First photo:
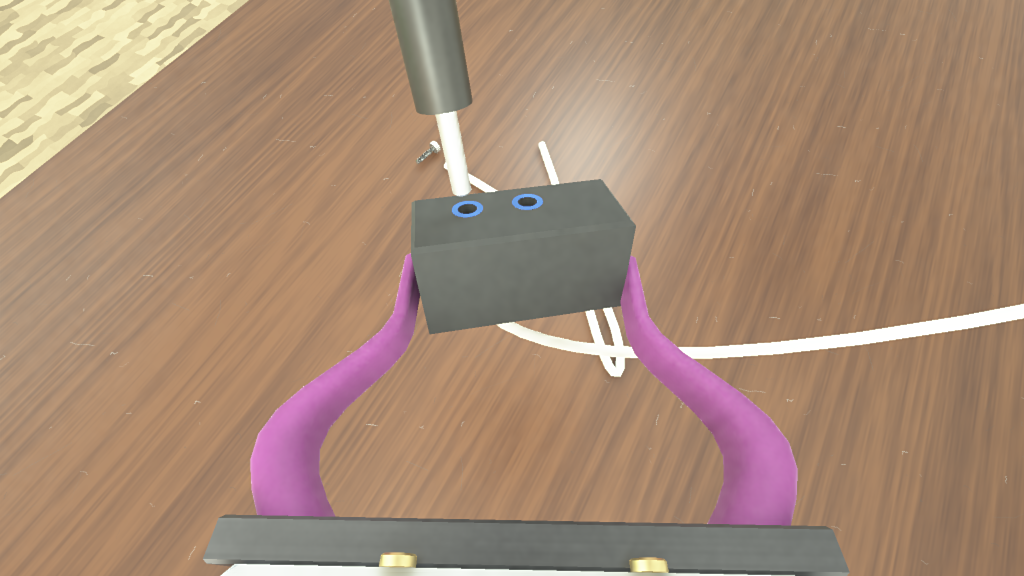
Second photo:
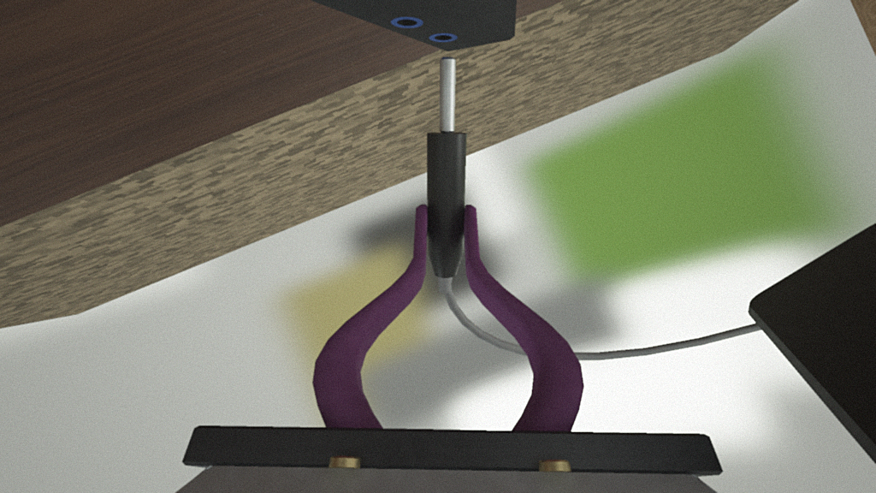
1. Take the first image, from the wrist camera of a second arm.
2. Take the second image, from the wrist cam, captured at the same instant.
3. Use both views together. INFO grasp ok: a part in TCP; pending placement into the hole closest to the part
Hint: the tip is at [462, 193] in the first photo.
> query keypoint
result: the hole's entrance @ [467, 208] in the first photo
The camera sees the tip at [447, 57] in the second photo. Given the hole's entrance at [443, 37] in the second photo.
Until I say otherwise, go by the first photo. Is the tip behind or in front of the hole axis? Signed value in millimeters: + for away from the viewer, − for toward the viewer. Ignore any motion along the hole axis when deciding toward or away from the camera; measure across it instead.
-1.0
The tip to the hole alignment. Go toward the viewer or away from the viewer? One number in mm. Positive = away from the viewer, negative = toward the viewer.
+1.0
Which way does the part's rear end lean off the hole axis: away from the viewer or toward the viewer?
away
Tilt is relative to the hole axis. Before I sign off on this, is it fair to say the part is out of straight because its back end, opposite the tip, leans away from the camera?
Yes
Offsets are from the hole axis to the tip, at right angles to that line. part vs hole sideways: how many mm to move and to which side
0.7 mm, right
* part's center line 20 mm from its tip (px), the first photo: [442, 94]
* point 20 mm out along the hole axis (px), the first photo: [457, 117]
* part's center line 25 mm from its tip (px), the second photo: [446, 160]
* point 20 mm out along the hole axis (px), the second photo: [442, 123]
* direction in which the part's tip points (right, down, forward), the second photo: [0.00, -0.94, -0.33]
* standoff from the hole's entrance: 4.5 mm
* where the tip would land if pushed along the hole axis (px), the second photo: [447, 37]
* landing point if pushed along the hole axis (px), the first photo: [464, 211]
